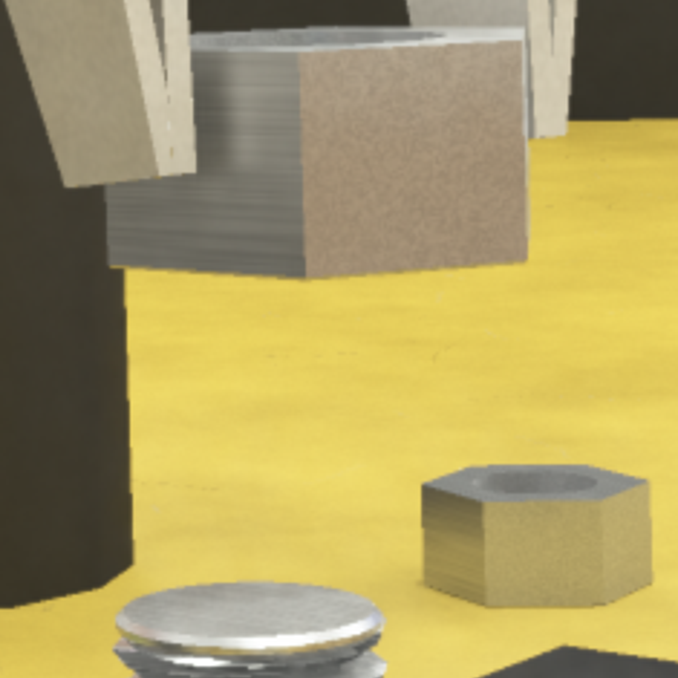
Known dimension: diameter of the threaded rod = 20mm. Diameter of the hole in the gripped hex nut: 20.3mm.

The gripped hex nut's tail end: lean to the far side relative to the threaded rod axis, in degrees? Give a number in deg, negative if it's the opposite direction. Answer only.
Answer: 0
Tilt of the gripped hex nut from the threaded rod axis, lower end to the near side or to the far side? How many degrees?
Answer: 0°
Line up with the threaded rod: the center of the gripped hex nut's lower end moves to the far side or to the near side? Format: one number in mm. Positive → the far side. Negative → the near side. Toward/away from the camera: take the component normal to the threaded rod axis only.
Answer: -25.6
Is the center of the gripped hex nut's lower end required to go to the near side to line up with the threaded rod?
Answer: Yes
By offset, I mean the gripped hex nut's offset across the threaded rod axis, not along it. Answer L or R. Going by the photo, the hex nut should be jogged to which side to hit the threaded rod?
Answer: L
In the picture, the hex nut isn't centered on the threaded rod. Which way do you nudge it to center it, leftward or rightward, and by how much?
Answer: Leftward, 6.6 mm
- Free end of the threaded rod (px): [248, 608]
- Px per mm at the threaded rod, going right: 13.9
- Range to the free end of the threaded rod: 24.3 cm
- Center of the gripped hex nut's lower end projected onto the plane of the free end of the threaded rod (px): [333, 536]
